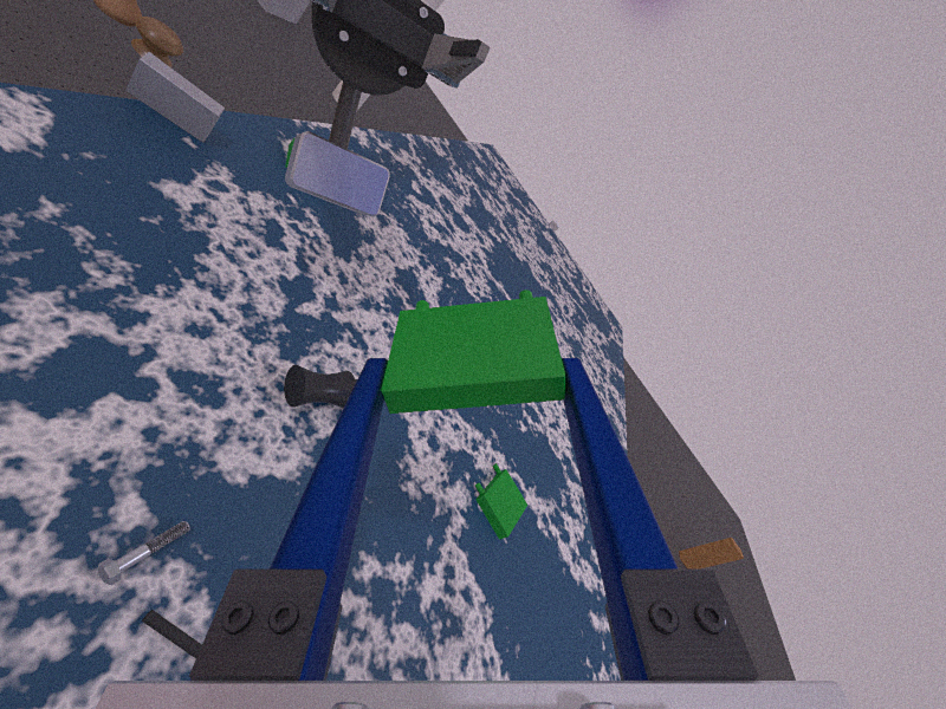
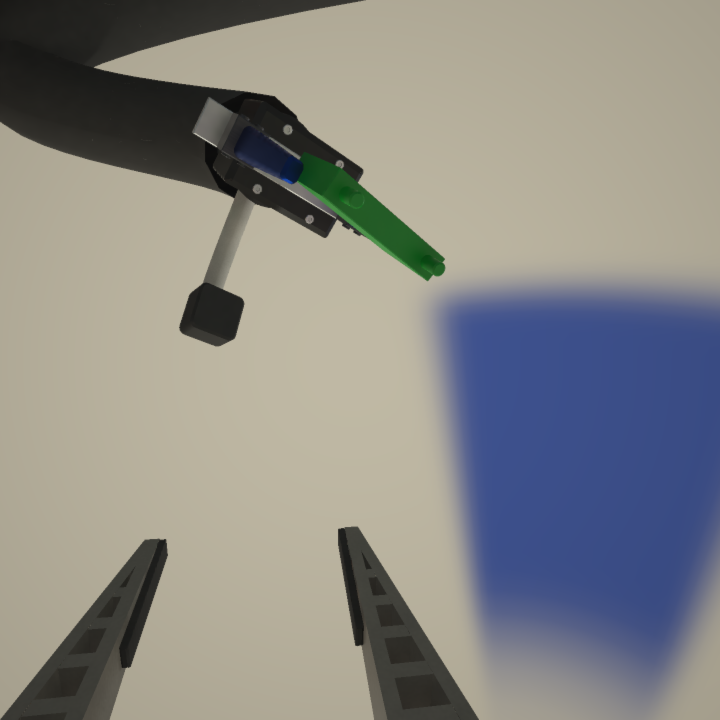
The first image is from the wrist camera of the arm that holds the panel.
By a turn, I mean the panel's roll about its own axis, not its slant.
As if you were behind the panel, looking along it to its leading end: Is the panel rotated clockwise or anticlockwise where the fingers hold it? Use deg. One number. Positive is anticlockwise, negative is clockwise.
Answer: 7
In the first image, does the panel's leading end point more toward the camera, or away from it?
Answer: away
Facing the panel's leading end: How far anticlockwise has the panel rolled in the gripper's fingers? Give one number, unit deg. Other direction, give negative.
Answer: -7
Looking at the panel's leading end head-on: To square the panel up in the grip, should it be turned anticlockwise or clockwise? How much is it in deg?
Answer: 7 degrees anticlockwise
